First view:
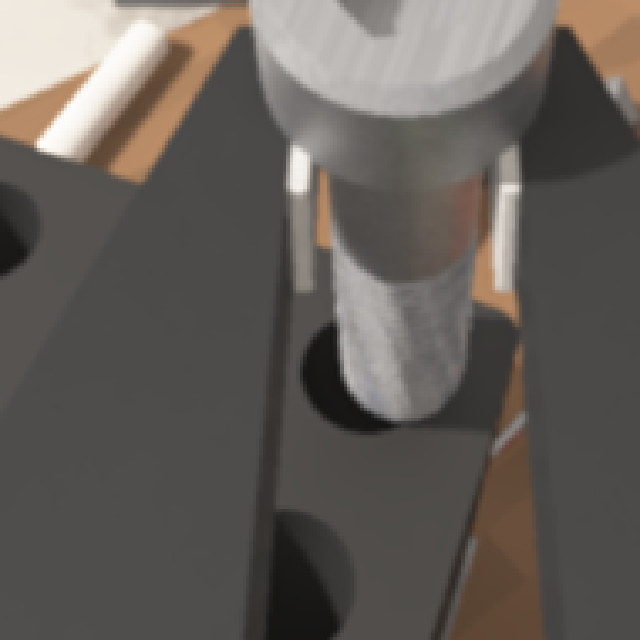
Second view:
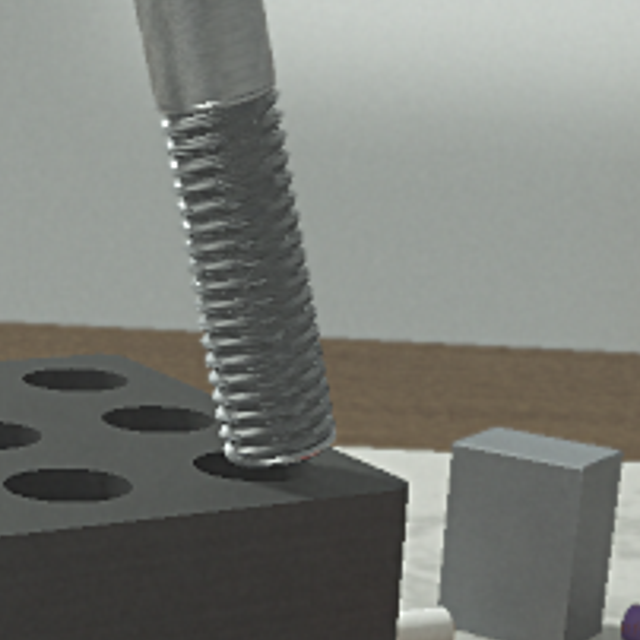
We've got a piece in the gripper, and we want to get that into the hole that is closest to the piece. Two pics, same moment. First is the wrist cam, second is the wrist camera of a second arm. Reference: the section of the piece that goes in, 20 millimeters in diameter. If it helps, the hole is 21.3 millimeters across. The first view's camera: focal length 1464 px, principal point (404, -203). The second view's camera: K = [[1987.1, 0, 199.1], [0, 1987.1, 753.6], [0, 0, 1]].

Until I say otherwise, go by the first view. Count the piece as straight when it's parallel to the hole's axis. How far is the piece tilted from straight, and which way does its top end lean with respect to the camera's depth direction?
14 degrees, top end toward the camera
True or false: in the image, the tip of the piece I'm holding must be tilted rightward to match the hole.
False
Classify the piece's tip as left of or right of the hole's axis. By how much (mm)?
right, 5.9 mm
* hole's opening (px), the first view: (365, 372)
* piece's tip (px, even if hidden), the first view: (404, 359)
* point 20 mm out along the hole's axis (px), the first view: (375, 300)
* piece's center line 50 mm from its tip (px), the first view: (404, 237)
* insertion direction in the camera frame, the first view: [-0.10, 0.79, 0.60]
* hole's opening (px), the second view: (254, 465)
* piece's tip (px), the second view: (281, 446)
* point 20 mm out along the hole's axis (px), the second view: (260, 349)
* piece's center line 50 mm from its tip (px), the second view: (226, 153)
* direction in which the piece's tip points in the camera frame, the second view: [0.19, 0.85, 0.48]
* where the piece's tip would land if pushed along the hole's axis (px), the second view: (279, 472)
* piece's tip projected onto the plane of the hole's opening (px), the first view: (401, 375)
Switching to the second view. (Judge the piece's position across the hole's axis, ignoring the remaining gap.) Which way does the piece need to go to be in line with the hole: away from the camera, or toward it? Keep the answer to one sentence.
It needs to go away from the camera.
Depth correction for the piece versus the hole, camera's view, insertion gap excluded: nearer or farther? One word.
farther
